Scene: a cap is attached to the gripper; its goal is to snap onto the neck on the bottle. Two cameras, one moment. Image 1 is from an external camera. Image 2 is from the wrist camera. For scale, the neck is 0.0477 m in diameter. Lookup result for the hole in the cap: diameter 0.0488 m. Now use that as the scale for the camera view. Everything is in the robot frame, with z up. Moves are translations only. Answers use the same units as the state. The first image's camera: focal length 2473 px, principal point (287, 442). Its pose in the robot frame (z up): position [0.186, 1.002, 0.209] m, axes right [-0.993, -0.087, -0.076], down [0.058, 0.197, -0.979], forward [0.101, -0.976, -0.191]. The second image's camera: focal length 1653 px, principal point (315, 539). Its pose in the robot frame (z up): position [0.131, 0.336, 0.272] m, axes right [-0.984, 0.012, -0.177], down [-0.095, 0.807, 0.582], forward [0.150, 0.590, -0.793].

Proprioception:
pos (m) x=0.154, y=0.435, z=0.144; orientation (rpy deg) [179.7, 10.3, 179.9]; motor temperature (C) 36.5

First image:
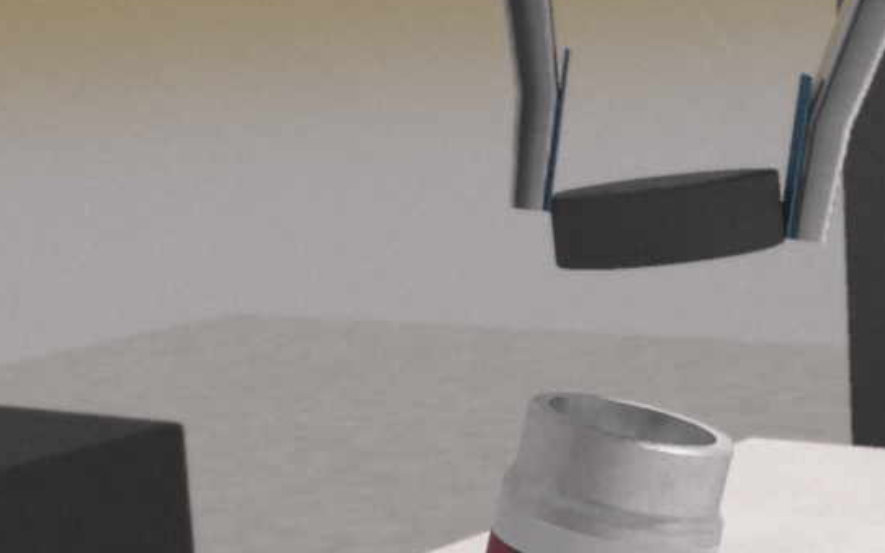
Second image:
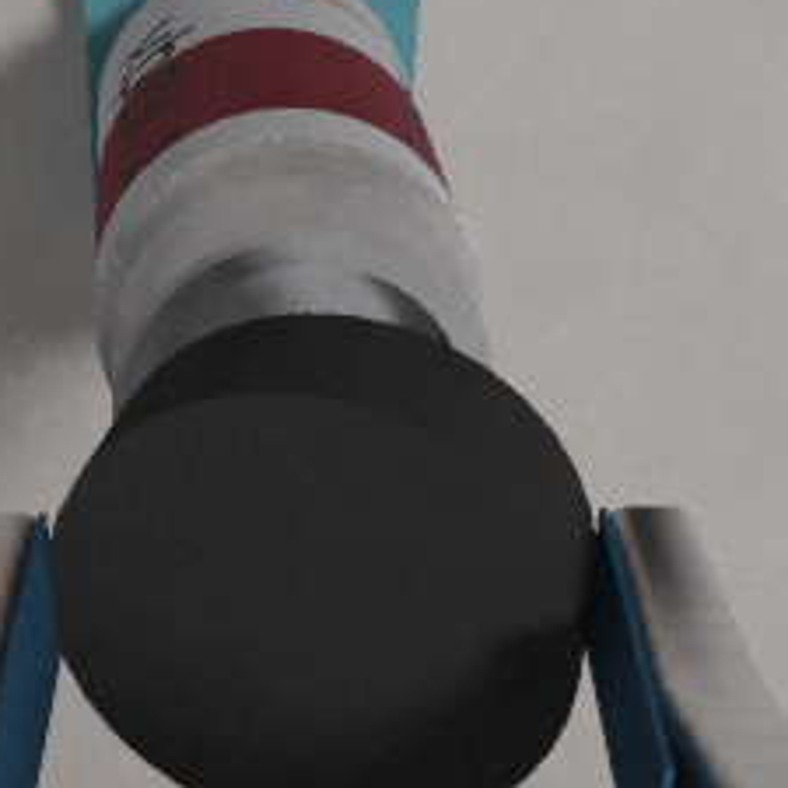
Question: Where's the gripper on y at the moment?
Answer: 0.435

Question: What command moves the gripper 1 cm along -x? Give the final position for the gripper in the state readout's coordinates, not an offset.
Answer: x=0.144, y=0.435, z=0.144
